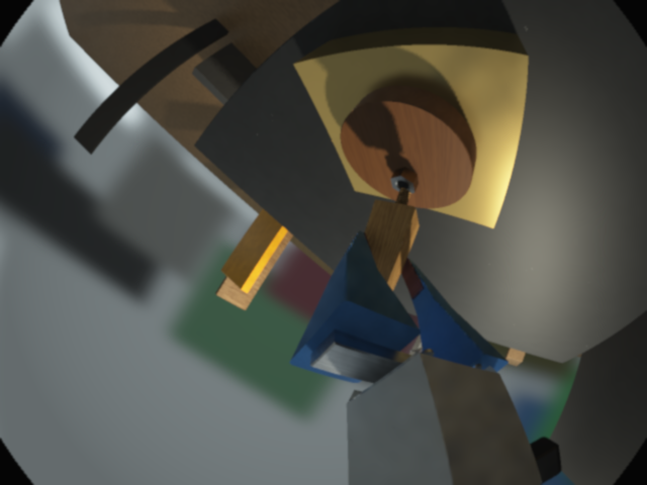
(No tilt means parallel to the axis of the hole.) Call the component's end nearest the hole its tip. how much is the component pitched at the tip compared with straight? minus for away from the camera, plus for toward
+4°

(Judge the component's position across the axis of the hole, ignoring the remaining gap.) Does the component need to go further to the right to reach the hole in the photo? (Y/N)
N

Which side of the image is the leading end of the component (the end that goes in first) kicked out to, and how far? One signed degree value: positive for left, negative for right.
6°

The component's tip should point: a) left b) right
b

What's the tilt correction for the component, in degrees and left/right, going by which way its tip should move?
6° right
